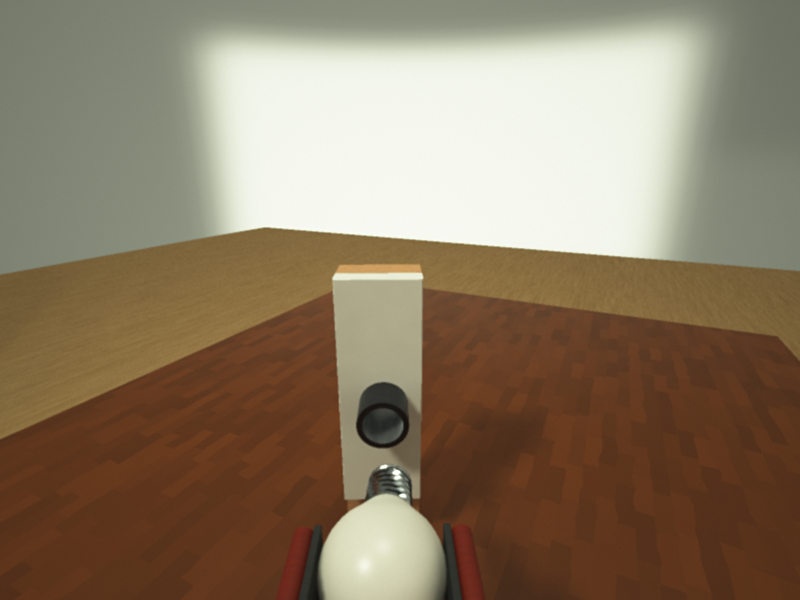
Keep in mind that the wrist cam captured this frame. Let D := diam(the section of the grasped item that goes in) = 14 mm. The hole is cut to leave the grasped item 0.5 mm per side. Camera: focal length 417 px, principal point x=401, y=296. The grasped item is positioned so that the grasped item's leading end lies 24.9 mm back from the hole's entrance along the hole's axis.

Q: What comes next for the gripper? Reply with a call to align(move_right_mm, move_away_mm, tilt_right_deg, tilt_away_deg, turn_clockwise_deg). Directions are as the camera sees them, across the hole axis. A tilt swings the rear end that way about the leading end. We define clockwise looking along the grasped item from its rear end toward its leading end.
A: align(-3.1, -3.0, 3, 4, 0)

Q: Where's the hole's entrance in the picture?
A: x=382, y=426

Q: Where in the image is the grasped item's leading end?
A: x=390, y=482

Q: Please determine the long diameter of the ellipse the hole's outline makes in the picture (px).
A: 41 px

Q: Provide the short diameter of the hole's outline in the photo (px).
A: 35 px

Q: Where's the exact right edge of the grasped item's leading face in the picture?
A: x=411, y=483

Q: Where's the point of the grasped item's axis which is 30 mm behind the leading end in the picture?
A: x=383, y=564

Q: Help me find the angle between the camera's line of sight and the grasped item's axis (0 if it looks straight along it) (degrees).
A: 38°

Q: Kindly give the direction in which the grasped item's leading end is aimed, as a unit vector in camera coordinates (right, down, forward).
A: [0.03, -0.23, 0.97]

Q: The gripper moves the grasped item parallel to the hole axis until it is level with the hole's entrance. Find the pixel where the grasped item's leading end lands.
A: x=390, y=433
